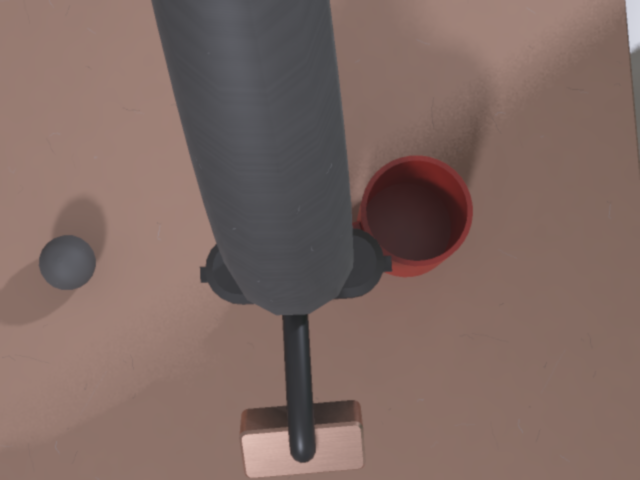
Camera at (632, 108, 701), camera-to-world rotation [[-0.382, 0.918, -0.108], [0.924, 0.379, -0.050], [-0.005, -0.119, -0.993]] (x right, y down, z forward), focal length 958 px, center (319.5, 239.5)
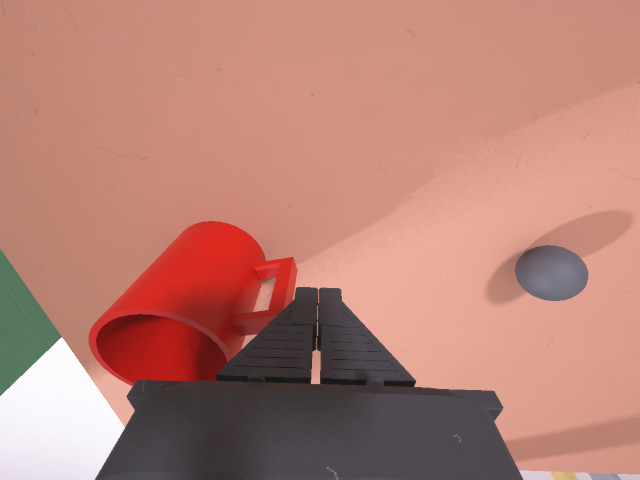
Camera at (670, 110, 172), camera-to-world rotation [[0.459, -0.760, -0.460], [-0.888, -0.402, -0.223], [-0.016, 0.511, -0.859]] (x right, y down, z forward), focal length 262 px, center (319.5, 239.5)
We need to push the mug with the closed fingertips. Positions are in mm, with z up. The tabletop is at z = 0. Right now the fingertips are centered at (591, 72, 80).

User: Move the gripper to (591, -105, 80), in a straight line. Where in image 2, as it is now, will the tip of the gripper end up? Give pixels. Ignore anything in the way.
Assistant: (570, 399)

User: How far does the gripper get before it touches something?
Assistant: All the way

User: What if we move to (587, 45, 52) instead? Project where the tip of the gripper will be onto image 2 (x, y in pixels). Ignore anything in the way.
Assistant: (356, 286)

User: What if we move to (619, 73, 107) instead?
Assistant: (351, 300)
